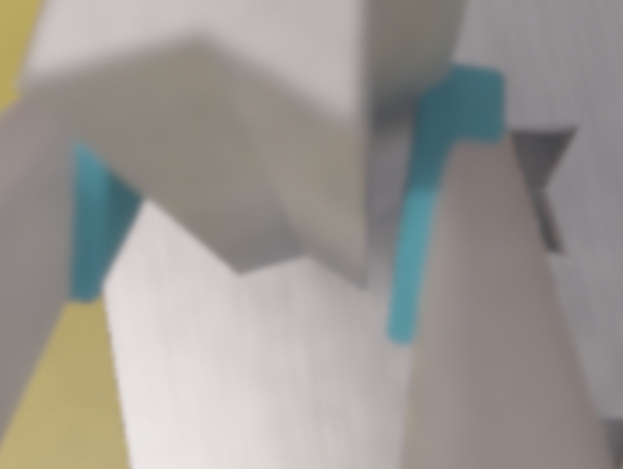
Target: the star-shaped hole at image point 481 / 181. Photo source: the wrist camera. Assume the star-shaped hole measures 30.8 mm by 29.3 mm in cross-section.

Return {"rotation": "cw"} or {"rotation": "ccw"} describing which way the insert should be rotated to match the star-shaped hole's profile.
{"rotation": "ccw"}
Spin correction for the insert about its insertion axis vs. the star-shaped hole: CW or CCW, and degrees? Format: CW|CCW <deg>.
CCW 19
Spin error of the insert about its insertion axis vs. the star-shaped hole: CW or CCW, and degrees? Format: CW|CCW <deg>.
CW 19
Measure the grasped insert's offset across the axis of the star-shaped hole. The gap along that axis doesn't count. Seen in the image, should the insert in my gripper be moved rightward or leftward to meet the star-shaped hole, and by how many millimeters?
Rightward, 24 mm
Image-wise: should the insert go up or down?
Up
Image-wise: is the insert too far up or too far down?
Too far down
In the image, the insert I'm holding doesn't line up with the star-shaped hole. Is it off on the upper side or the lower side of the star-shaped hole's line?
lower
